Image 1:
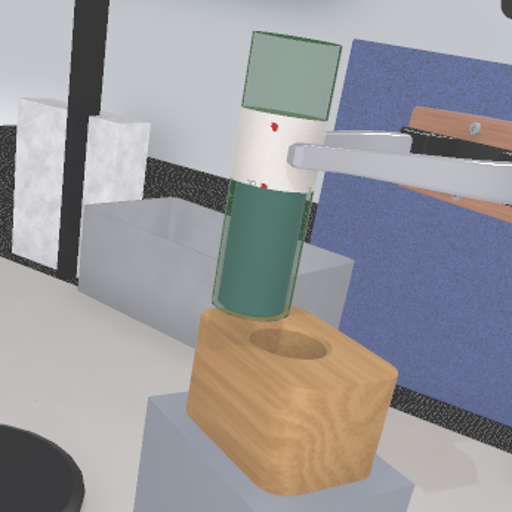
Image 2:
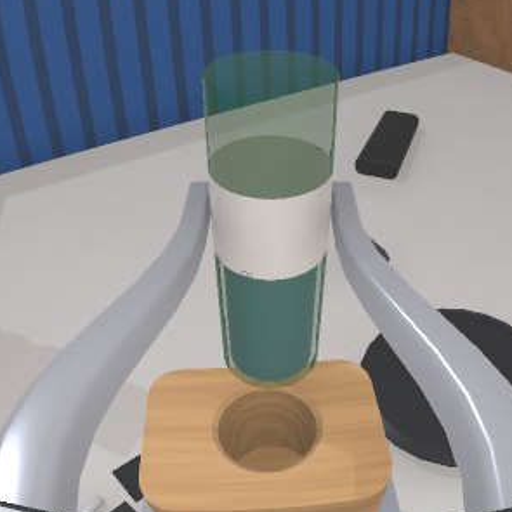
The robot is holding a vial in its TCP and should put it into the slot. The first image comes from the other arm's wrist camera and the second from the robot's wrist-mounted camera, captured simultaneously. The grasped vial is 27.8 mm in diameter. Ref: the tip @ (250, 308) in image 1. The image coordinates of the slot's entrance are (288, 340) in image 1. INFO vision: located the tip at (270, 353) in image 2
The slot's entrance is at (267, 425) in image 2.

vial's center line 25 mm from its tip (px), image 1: (262, 239)
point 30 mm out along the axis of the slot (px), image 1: (305, 262)
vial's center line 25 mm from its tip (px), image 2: (270, 295)
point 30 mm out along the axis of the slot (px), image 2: (262, 365)
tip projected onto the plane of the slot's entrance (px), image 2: (271, 377)
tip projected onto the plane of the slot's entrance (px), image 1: (244, 341)

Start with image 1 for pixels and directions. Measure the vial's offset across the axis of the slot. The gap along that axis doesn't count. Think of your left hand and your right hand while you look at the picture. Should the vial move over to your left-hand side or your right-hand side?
It should move over to the right-hand side.

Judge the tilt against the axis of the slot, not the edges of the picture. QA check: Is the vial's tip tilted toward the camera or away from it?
The tip is tilted 2° toward the camera.

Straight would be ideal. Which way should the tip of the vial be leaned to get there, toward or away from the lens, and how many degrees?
Away from the lens, 2°

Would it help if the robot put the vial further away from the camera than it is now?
Yes

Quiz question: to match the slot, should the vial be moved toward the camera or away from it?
Away from it
